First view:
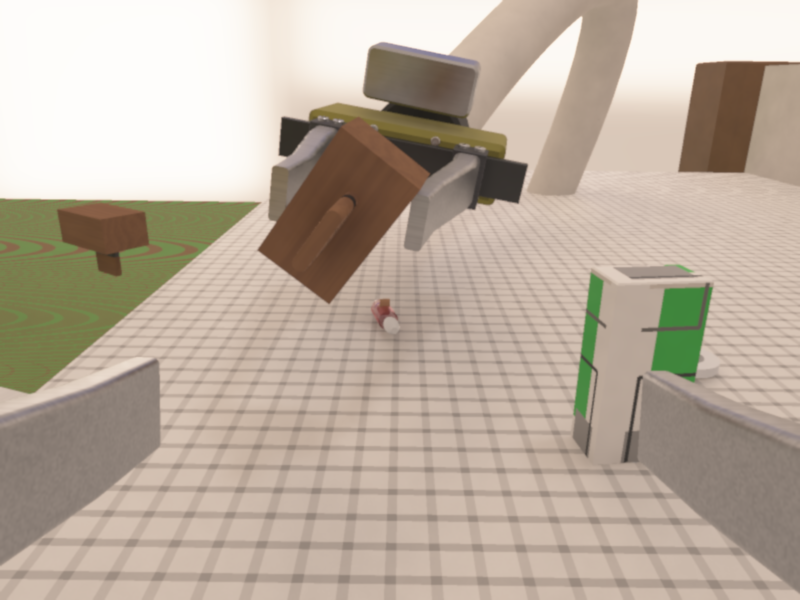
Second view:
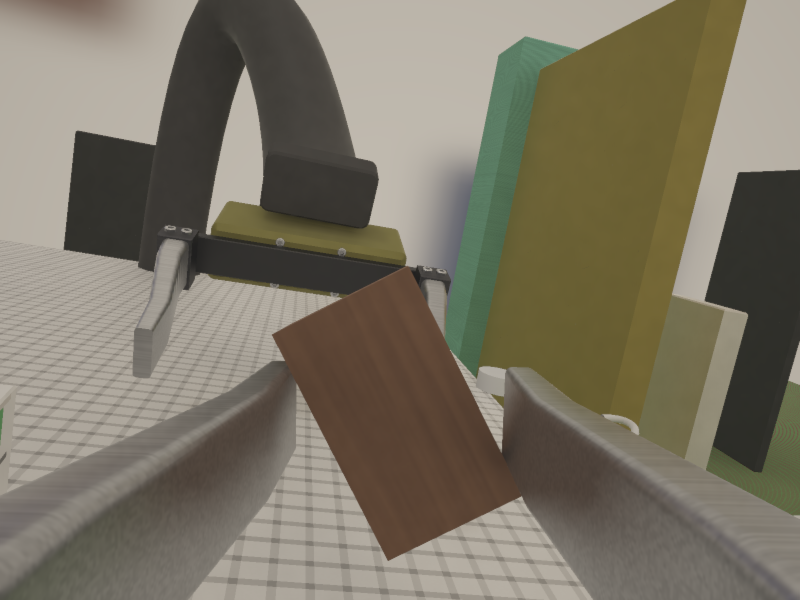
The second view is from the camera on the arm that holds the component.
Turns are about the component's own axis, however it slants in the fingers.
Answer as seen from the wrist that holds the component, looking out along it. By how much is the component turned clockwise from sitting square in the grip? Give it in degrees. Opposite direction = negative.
-28.0

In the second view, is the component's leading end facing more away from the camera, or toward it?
Away

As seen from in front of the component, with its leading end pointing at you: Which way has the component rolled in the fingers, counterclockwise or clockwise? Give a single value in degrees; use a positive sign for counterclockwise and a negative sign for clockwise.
-28.0

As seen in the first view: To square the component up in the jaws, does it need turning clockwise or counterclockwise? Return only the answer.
Counterclockwise

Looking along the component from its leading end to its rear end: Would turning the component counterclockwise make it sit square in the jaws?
Yes
